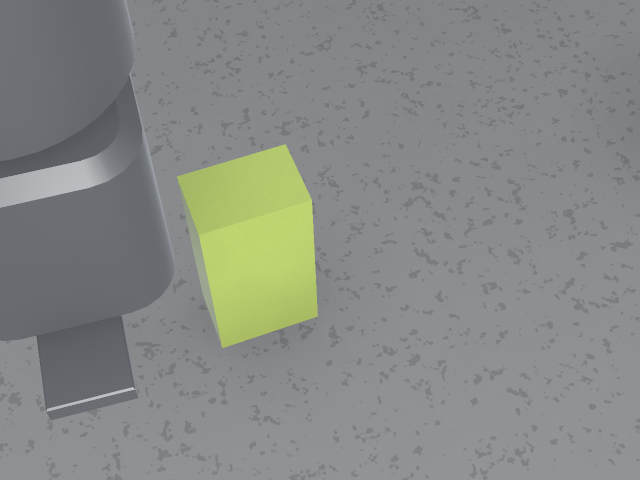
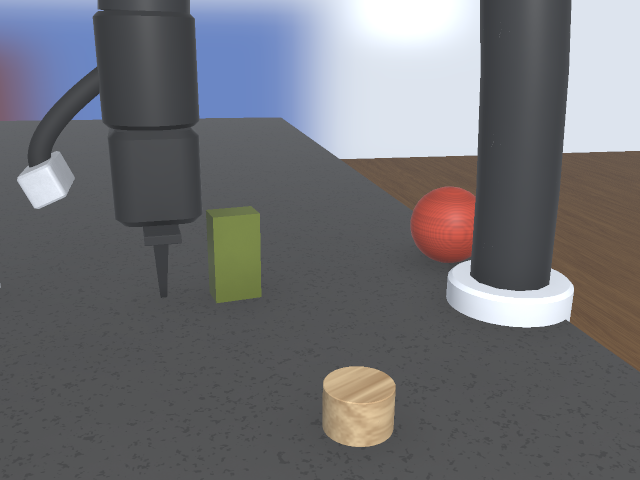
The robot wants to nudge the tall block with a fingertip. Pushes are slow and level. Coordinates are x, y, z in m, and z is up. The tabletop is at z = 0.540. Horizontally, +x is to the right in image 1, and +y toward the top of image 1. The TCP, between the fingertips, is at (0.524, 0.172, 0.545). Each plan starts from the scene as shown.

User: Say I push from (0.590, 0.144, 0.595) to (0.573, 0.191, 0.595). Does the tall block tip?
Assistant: Yes

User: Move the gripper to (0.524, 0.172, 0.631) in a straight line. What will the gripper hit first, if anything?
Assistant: Nothing

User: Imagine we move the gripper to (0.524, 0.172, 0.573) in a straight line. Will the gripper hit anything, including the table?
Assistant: No
